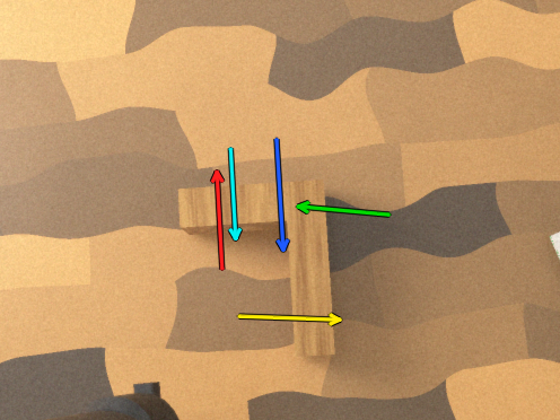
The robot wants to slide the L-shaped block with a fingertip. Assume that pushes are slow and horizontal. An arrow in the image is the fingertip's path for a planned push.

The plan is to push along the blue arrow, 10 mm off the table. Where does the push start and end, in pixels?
From [276, 139] to [283, 249]

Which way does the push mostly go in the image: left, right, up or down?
down

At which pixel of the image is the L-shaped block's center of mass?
[281, 246]

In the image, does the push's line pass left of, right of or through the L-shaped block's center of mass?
Through it

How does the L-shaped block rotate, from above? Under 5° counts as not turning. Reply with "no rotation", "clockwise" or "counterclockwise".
no rotation
